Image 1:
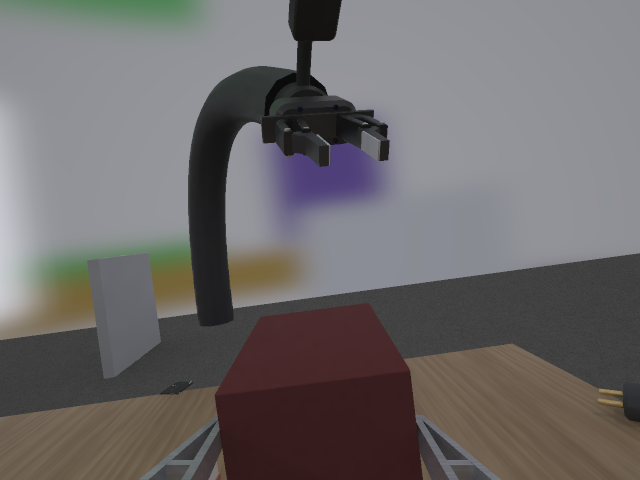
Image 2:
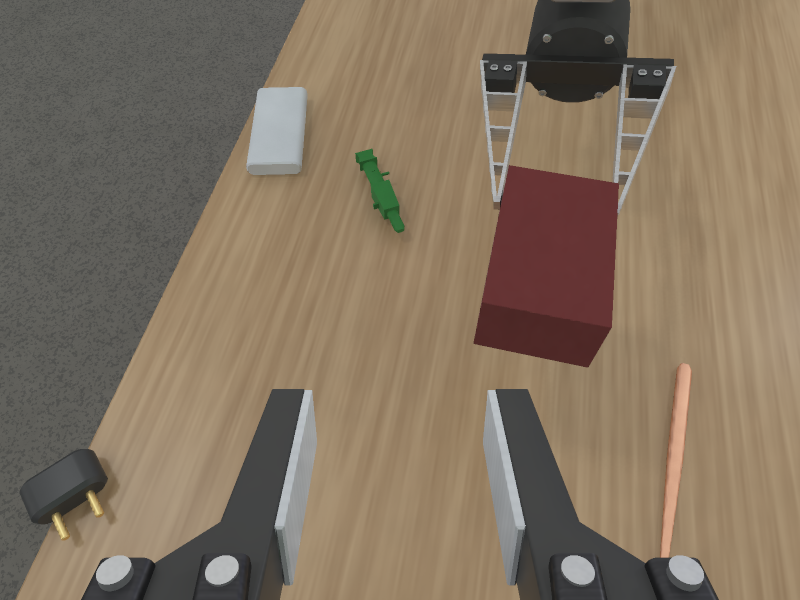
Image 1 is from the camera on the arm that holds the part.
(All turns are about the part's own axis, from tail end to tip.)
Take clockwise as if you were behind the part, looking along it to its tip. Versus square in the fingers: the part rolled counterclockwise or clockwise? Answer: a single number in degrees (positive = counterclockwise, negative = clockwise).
7
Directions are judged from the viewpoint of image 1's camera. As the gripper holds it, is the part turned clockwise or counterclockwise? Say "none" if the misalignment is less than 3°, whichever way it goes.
Counterclockwise
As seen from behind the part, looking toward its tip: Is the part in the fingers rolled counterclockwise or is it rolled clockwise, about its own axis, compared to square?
Counterclockwise
